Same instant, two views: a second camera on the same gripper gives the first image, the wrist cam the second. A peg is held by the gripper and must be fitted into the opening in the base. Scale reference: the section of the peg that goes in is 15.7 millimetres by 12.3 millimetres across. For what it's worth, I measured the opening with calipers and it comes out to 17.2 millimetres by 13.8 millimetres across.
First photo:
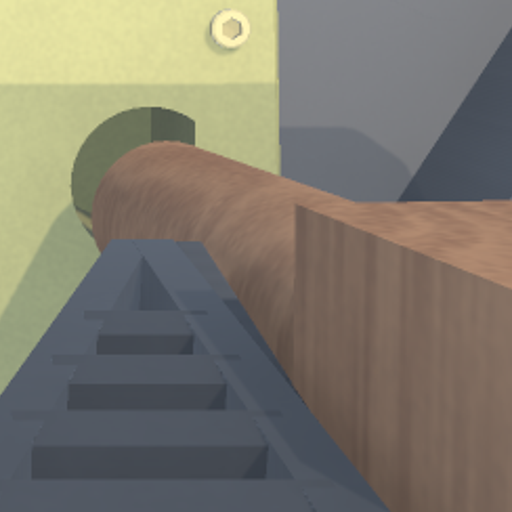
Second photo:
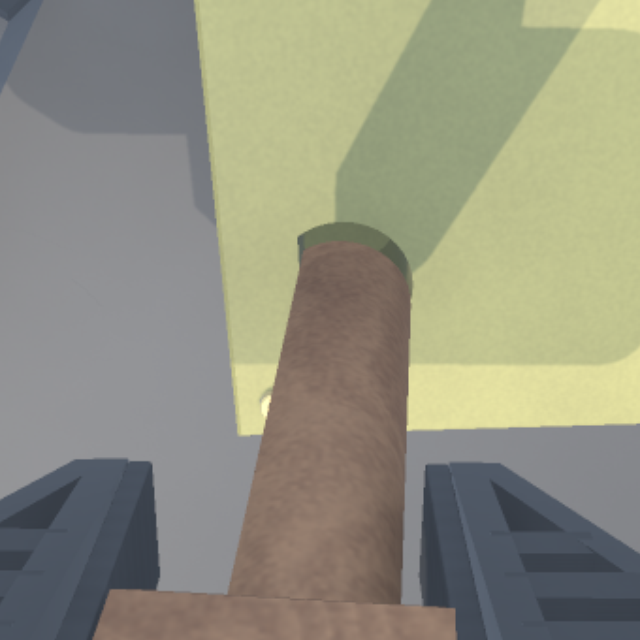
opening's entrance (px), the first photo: (148, 183)
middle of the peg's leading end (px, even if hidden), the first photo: (163, 214)
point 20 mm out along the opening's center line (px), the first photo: (193, 223)
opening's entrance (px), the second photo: (342, 287)
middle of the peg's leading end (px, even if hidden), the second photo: (343, 299)
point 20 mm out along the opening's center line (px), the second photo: (346, 375)
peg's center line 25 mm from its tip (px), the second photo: (324, 431)
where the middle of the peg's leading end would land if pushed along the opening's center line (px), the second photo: (342, 272)
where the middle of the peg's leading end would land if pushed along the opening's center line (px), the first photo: (149, 201)

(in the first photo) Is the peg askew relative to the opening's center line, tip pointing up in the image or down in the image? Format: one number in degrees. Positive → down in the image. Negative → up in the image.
+1.8

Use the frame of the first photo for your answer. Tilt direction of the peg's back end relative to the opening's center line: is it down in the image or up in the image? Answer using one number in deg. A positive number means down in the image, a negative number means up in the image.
-1.8

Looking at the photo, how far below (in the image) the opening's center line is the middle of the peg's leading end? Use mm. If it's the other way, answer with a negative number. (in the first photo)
+2.0

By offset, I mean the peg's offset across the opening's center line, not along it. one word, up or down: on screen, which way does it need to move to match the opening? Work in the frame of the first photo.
up

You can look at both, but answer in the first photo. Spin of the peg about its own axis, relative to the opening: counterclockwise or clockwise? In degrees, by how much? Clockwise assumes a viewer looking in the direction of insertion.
clockwise, 2.2°

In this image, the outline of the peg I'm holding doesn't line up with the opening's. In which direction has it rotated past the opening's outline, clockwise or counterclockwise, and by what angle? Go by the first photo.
Clockwise, 2.2°.

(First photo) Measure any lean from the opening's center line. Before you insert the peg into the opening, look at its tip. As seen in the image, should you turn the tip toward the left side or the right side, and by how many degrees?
The right side, 5.1 degrees

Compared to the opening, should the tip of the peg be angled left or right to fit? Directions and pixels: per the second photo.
Left.

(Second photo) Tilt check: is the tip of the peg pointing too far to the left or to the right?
right
